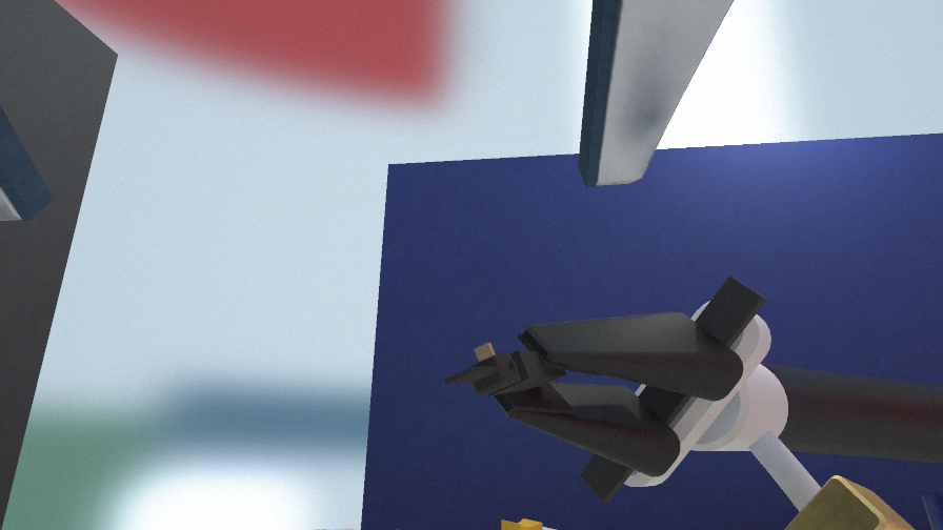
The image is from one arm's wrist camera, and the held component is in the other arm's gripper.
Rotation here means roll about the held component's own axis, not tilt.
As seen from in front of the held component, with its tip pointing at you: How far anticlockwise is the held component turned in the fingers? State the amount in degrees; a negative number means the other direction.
-29
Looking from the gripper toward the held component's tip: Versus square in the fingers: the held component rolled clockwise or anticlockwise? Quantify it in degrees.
29° anticlockwise
